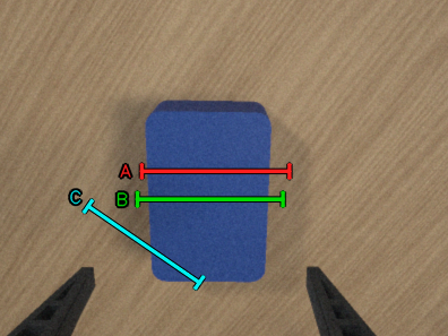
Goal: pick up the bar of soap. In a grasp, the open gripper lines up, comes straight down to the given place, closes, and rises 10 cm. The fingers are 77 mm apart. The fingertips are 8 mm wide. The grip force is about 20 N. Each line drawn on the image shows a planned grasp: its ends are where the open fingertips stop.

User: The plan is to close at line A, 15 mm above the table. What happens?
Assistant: It's held firmly, and lifts cleanly.
